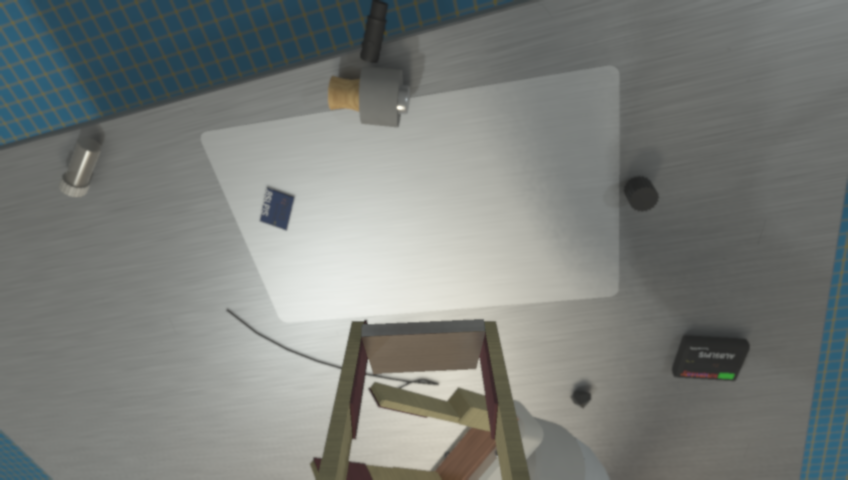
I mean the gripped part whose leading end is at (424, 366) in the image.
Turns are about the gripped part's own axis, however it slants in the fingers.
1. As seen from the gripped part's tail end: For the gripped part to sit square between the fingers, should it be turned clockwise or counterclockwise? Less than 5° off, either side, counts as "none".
none
